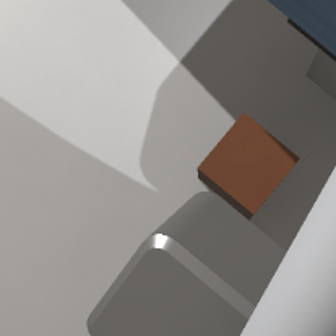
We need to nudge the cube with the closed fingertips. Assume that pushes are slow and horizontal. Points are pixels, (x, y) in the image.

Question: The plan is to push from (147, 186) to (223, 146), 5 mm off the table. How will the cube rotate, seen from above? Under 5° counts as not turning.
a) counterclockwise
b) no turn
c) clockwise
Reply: c

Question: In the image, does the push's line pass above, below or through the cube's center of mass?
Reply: Above it

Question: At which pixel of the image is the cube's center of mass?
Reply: (246, 169)

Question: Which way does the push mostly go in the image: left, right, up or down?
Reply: right
